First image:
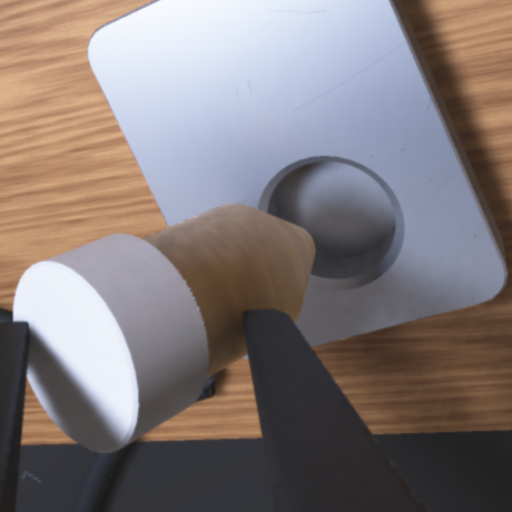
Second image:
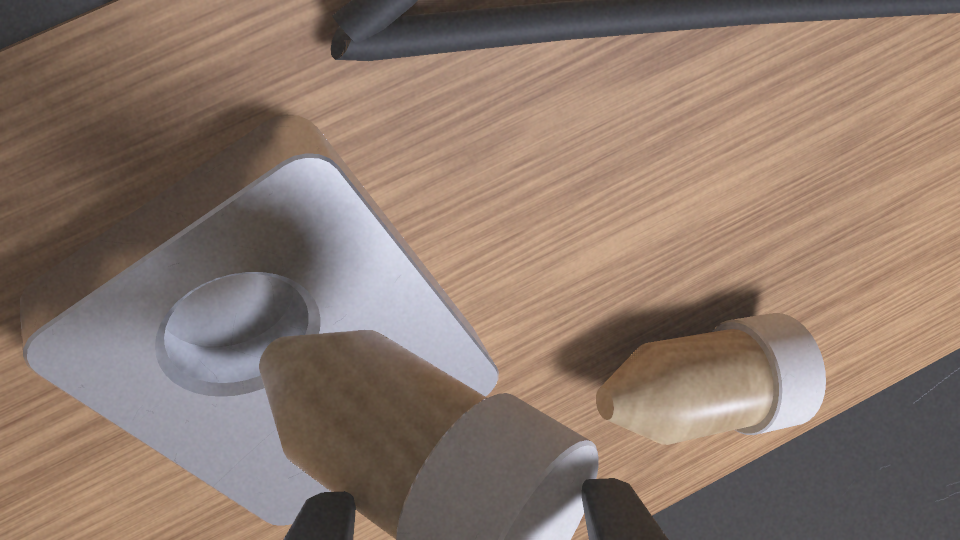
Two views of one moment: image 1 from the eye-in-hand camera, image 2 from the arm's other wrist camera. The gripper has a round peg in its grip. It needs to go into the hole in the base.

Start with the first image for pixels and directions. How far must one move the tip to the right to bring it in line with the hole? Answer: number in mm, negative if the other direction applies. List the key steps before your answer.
Tip at [298, 245], hole at [328, 224]
Gap along the axis ≈ 8.0 mm
Pushed straight in, it lands at [305, 227]
Its miss has a component of 21.1 px to the left
Scale that way ≈ 5.43 px/mm
Offset = 21.1 / 5.43 = 3.9 mm
Answer: 3.9

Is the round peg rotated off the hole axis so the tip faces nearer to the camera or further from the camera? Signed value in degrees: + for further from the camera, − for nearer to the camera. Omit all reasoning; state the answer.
-8

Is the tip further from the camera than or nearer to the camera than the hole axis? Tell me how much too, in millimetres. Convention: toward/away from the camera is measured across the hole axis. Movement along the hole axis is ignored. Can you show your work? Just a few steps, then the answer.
The first image: tip at [298, 245], hole at [328, 224]
The second image: tip at [276, 356], hole at [240, 337]
Let g be the gap along the axis, d the offset away from the first image's camera, and s the offset to the right in the first image
s ≈ -3.9 mm
In the first image it looks 5.2 mm out along the axis: 0.41 g + 0.91 d + 0.03 s = 5.2
In the second image it looks 4.8 mm out along the axis: 0.69 g - 0.69 d - 0.22 s = 4.8
Solving: g = 8.0 mm, d = 2.3 mm
Answer: further, 2.3 mm

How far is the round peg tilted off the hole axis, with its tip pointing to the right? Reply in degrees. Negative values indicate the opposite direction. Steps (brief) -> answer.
Tip at [298, 245]
50 mm back along its center line: [84, 350]
If it were straight, that would be at [237, 406]
The difference has a component of 169.8 px to the left
At about 7.35 px/mm, that's 169.8 / 7.35 = 23.1 mm
Its back end leans asin(23.1 / 50) = 28° that way, so its tip points to the right
Answer: 28
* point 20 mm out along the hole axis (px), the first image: [313, 272]
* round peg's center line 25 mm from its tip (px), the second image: [390, 432]
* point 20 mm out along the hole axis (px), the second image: [268, 422]
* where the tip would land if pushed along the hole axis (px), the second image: [265, 325]

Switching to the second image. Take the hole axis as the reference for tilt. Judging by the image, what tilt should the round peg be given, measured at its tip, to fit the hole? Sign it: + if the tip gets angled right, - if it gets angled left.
28°

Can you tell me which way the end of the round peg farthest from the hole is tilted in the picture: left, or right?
Right
